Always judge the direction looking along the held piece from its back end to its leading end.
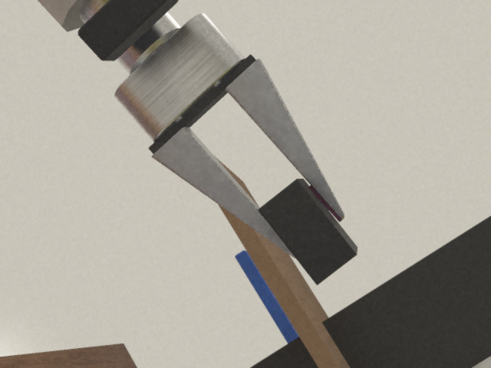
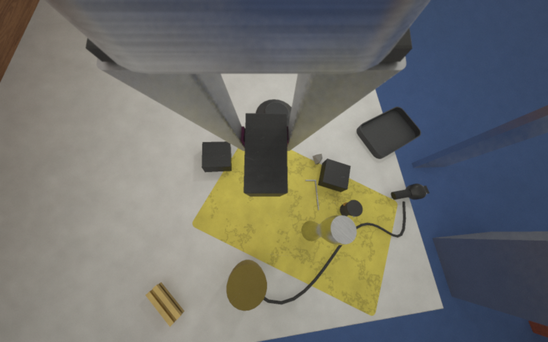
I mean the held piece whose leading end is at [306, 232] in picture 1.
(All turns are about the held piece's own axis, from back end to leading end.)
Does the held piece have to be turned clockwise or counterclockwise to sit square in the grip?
Clockwise
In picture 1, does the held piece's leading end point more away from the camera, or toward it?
Toward
